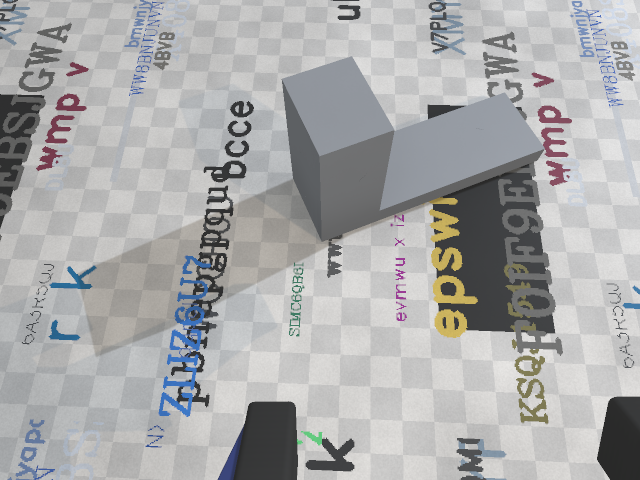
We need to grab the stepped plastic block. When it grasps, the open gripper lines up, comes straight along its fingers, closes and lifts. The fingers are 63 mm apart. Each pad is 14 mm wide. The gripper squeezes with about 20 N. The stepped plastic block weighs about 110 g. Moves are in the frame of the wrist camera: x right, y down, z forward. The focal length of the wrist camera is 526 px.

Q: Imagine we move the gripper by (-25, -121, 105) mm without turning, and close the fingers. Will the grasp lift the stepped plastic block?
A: No

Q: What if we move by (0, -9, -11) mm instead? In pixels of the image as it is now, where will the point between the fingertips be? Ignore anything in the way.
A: (463, 407)
